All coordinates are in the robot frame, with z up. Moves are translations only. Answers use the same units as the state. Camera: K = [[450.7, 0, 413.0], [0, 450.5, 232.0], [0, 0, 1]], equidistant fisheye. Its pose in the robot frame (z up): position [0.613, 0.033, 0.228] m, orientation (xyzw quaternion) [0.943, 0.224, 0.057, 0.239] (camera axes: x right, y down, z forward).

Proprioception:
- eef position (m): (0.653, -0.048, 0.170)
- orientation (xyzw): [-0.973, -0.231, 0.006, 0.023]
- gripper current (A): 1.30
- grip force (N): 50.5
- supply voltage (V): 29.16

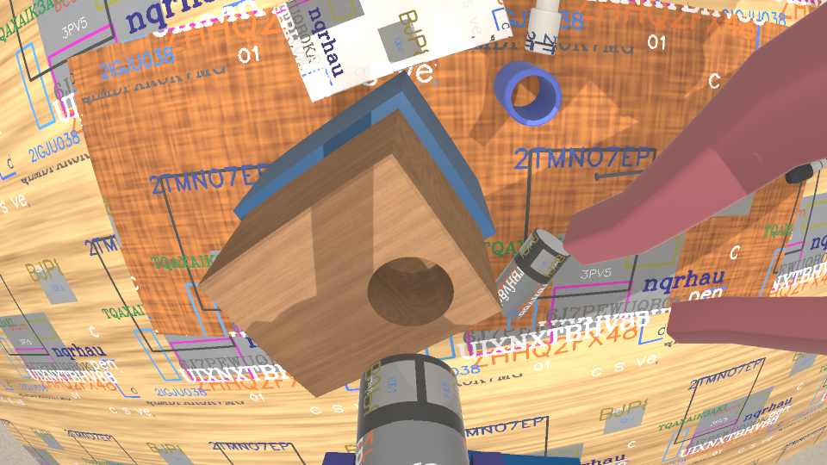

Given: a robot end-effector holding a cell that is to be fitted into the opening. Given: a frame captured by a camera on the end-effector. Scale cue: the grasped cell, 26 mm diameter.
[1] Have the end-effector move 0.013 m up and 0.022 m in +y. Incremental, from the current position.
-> (0.000, 0.022, 0.013)
